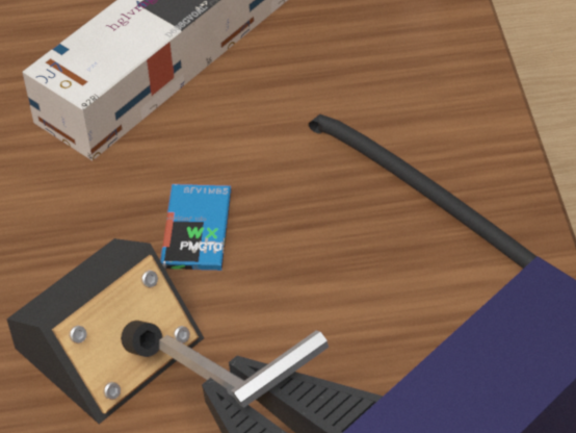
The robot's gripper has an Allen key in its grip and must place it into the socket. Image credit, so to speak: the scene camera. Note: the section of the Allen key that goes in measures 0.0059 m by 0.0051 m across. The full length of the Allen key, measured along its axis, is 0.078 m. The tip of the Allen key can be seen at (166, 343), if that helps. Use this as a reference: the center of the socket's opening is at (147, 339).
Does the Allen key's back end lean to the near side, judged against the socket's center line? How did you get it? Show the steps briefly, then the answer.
Tip at (166, 343)
50 mm back along its center line: (216, 374)
If it were straight, that would be at (251, 364)
The difference has a component of 28.9 px to the near side
At about 2.89 px/mm, that's 28.9 / 2.89 = 10.0 mm
Its back end leans asin(10.0 / 50) = 12° that way, so its tip points to the far side
=> Yes
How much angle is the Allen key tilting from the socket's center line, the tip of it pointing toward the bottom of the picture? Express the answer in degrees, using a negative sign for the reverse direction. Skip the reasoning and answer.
-6
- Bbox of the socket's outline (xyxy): [139, 330, 155, 349]
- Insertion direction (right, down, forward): [-0.57, -0.04, 0.82]
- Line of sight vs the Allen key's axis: 20°
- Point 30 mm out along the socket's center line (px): (194, 351)
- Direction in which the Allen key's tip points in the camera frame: [-0.38, -0.08, 0.92]
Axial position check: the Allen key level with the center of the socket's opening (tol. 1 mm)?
No
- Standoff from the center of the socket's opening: 12.3 mm
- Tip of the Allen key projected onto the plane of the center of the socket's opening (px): (148, 339)
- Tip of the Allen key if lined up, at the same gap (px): (166, 344)
